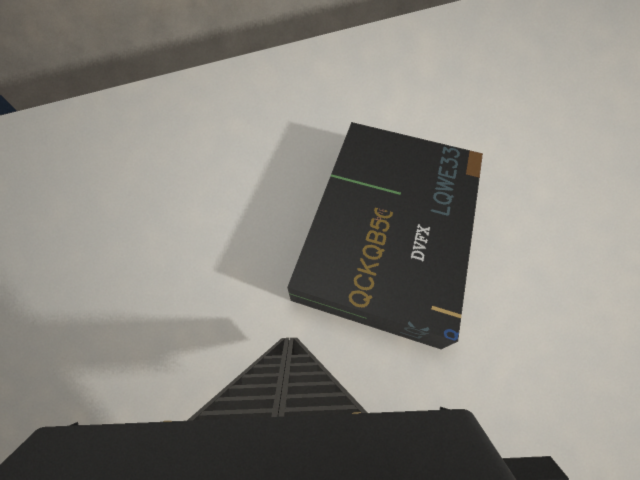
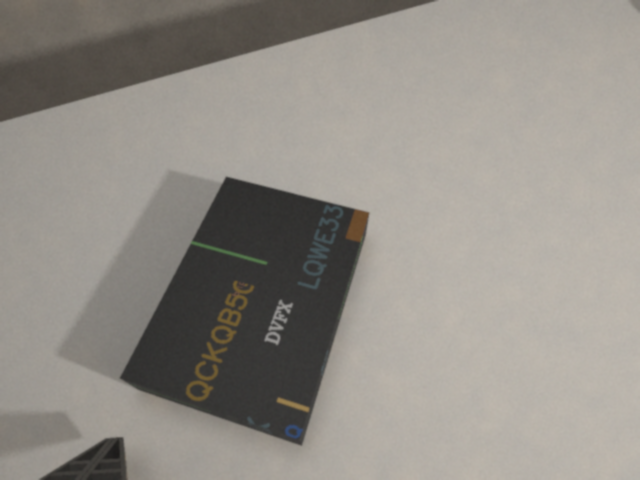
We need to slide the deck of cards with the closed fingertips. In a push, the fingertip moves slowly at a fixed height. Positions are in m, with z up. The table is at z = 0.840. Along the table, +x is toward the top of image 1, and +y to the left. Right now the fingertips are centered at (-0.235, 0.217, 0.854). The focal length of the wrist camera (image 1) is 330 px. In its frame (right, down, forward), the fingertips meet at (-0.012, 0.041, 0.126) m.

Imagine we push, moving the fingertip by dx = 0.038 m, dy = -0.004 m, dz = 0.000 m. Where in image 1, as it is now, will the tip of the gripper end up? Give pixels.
(302, 256)

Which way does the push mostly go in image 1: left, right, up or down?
up

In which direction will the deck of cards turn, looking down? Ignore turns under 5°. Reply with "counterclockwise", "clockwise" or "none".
clockwise
